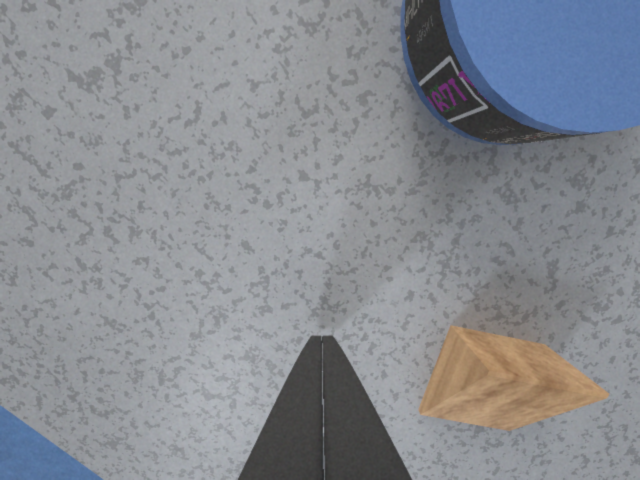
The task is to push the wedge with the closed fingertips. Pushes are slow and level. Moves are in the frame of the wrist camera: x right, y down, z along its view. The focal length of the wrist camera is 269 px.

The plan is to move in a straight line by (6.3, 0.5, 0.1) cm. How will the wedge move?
It slides, and turns clockwise by about 15° (seen from above).

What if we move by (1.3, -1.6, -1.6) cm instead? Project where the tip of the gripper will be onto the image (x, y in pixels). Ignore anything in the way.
(355, 314)

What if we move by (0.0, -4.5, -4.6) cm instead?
(323, 238)

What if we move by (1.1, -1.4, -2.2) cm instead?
(354, 324)
